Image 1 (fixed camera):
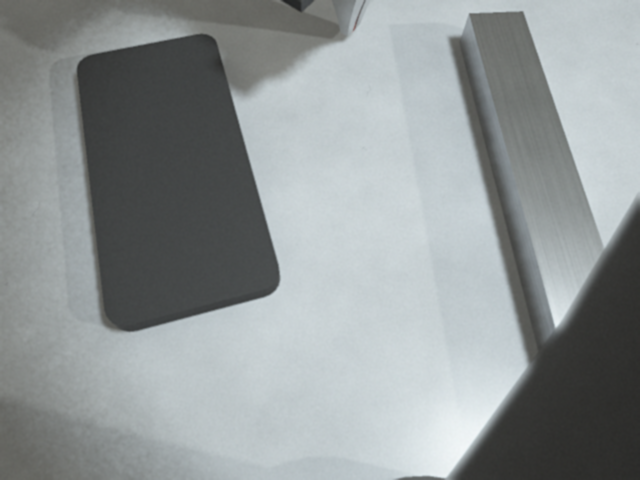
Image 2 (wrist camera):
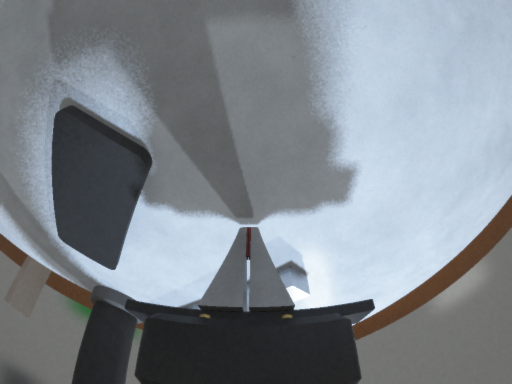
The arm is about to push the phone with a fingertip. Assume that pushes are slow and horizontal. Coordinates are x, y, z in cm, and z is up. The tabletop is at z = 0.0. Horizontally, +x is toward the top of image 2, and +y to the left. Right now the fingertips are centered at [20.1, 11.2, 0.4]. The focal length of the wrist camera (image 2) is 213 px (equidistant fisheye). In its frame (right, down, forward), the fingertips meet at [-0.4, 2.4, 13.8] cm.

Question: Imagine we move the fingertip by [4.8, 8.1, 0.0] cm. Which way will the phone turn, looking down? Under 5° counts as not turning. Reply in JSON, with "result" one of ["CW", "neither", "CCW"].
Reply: {"result": "CCW"}

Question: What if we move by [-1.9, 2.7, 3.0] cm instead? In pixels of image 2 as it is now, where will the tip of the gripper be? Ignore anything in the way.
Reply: [206, 281]
